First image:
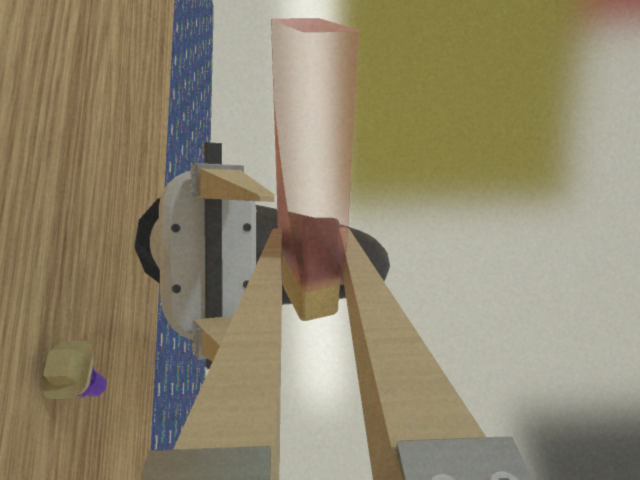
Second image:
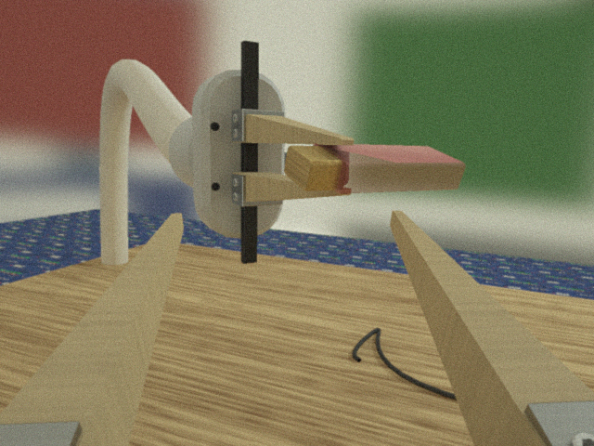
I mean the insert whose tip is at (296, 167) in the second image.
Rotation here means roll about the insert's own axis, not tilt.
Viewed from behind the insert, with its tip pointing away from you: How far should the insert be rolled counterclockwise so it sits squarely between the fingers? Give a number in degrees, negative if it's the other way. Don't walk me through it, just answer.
-17
